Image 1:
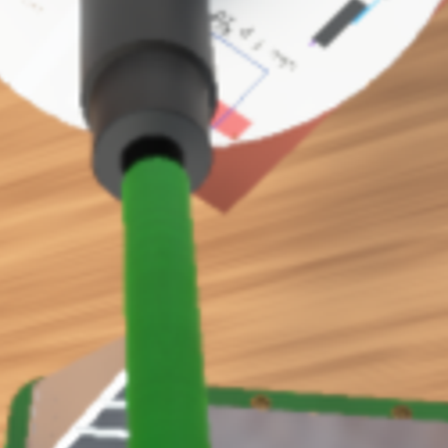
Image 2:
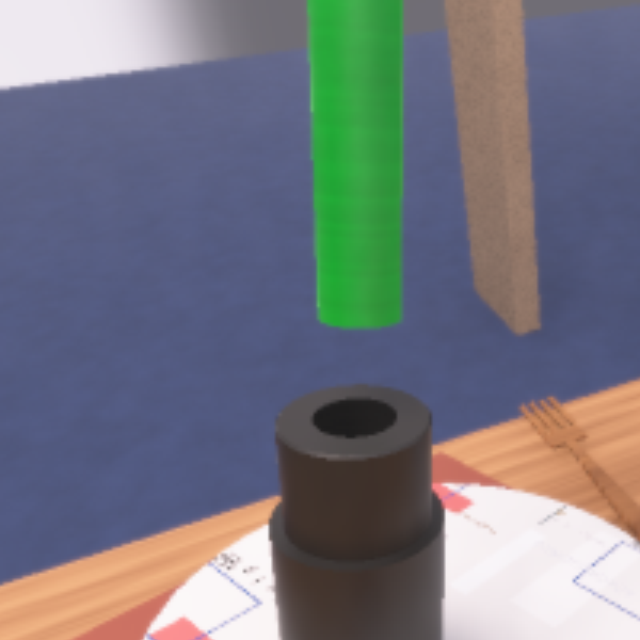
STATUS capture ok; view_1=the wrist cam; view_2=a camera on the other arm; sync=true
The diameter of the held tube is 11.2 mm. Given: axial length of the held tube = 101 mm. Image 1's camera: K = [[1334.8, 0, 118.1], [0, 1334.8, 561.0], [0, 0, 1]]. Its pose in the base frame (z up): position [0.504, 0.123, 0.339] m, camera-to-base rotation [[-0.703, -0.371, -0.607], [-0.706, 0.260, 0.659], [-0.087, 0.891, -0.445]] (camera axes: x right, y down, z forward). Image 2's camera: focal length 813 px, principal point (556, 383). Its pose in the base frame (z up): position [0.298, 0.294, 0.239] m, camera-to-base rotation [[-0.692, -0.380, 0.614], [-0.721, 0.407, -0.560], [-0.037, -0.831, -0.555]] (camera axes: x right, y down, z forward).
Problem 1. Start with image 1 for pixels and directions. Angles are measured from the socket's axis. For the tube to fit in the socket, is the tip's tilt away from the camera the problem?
Yes
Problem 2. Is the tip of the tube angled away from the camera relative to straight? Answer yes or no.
yes
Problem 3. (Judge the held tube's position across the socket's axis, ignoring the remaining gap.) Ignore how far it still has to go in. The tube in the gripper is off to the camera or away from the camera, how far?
To the camera, 4.8 mm.
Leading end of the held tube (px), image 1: (156, 188)
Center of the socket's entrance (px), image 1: (152, 161)
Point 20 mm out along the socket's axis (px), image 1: (156, 240)
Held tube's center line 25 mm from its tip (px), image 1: (160, 280)
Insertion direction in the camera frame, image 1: [-0.02, -0.82, 0.57]
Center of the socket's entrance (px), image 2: (355, 417)
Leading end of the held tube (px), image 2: (360, 317)
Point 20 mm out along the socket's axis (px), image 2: (349, 279)
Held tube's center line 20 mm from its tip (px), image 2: (358, 167)
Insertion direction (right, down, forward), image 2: [-0.07, 0.90, 0.43]
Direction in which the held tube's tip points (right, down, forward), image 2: [-0.06, 0.95, 0.32]
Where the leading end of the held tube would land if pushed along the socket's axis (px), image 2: (363, 401)
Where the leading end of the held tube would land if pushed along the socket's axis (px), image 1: (153, 138)
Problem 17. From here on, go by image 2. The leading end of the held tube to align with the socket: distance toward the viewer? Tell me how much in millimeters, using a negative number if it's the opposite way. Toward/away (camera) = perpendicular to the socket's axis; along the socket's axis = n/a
4.6
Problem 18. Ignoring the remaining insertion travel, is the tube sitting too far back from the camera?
Yes.
